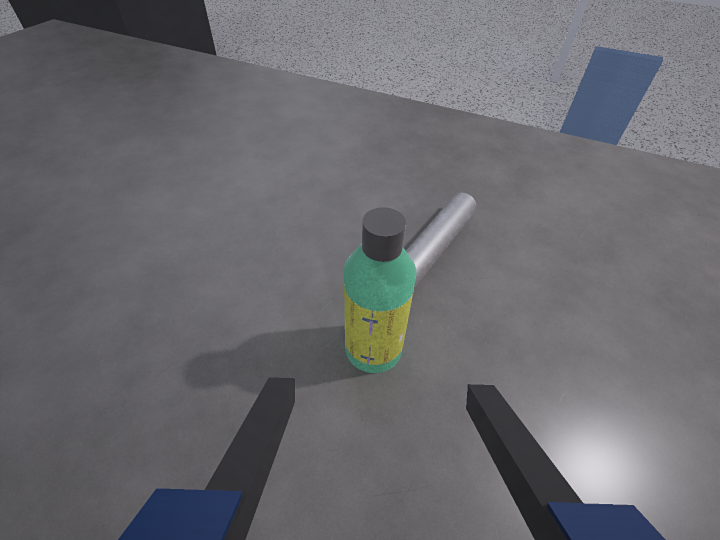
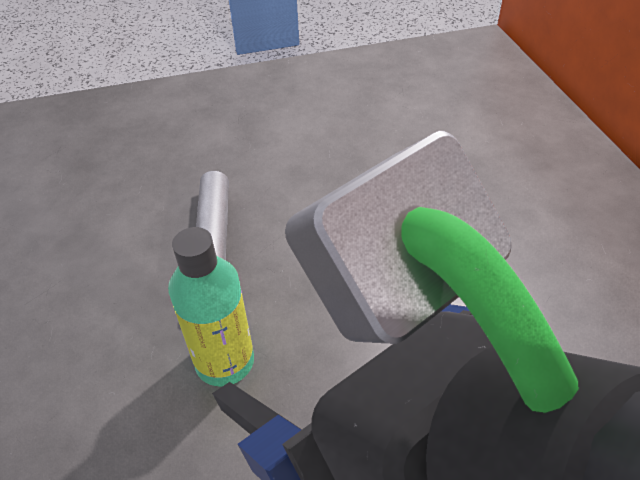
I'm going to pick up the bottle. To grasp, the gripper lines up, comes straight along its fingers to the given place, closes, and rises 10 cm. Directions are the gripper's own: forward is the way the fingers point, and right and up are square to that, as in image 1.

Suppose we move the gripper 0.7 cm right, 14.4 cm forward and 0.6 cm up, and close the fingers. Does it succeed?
Yes
